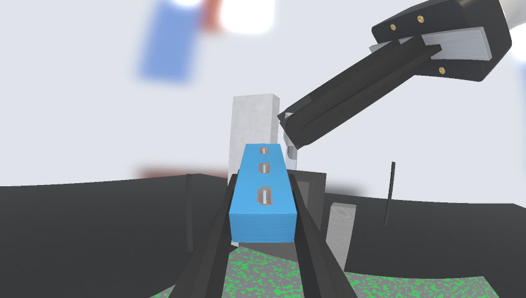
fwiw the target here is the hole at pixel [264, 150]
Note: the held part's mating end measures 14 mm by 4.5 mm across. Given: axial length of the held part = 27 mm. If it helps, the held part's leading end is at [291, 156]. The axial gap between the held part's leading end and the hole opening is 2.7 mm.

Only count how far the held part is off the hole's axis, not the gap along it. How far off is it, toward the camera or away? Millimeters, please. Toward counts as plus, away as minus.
+17.4 mm

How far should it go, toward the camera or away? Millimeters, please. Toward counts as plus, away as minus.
-17.4 mm

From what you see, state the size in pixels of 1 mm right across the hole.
1.4

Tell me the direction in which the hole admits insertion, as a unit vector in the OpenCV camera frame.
[0.00, 0.94, 0.33]

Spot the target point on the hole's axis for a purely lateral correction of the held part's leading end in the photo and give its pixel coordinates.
[264, 146]

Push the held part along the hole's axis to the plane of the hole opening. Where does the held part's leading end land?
[291, 159]

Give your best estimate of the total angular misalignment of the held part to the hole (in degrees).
4
